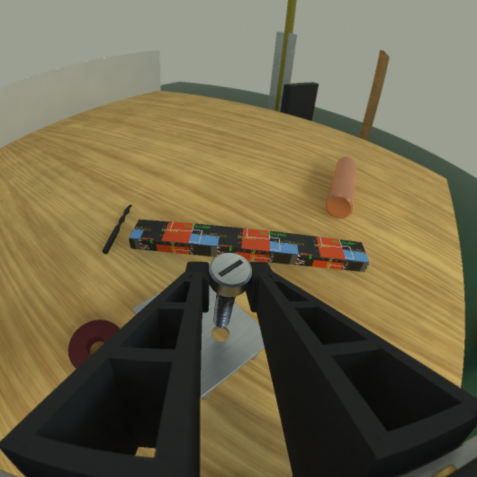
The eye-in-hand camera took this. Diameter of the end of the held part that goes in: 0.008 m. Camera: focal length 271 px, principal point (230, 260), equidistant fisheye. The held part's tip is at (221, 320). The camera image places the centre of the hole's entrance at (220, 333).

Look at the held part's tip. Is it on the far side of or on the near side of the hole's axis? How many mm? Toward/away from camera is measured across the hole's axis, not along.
Far side, 0.8 mm
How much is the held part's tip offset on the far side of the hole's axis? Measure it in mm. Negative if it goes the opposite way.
+0.8
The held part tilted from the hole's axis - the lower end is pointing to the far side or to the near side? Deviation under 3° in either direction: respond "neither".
Far side
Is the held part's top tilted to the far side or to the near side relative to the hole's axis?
Near side
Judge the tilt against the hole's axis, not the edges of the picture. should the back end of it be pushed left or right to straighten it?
left
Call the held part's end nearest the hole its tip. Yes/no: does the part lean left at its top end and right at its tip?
no
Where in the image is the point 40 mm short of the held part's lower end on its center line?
(230, 271)
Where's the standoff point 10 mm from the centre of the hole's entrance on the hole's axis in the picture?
(220, 323)
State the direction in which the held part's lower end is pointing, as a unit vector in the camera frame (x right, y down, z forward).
[-0.11, 0.62, 0.78]
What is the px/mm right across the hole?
2.0
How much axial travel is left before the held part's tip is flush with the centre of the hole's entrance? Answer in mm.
11.0 mm
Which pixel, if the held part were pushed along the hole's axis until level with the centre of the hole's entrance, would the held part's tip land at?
(220, 331)
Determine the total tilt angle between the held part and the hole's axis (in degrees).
6°
